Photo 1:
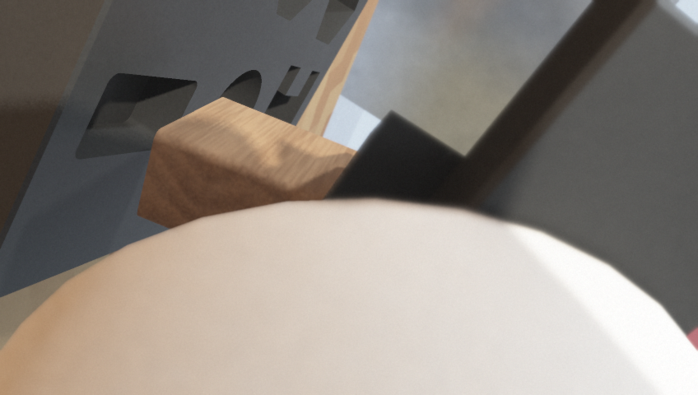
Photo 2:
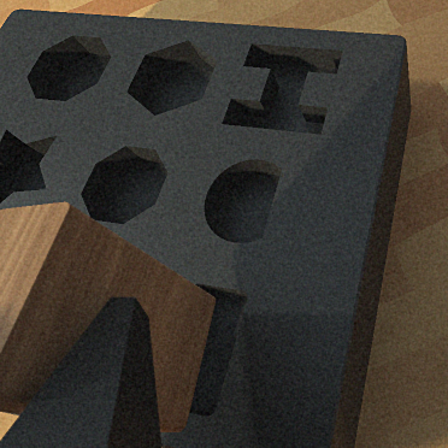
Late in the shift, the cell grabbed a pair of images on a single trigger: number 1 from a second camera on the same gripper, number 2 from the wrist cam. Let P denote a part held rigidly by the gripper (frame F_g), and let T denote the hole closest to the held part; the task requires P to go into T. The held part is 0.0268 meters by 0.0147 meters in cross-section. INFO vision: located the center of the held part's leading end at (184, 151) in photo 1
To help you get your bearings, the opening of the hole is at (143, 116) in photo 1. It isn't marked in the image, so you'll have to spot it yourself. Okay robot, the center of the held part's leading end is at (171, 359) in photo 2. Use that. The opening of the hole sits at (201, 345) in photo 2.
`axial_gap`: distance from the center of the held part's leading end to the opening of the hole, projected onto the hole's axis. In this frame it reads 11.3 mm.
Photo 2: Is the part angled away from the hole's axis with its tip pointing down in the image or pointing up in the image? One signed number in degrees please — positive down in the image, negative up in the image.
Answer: +7
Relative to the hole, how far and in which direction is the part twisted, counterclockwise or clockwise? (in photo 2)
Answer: It's twisted 9° counterclockwise.
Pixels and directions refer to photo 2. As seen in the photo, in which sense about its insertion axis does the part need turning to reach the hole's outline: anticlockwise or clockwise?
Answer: clockwise
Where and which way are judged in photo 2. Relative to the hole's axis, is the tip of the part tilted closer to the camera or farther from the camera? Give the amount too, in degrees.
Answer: 10 degrees closer
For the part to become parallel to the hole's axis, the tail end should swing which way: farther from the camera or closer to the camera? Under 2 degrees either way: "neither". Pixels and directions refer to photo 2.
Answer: Closer
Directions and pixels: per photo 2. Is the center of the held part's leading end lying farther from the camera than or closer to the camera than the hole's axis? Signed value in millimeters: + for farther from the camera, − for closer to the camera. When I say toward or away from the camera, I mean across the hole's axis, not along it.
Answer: +0.3
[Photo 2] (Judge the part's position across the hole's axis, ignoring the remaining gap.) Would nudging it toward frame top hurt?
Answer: No
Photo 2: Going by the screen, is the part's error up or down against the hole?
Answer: The error is down on the screen.
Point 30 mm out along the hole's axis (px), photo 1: (283, 209)
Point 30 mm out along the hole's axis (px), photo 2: (129, 329)
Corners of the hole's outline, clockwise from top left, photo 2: (191, 282), (249, 291), (213, 418), (149, 404)
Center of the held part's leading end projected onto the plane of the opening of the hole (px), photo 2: (195, 363)
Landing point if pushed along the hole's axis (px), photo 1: (131, 115)
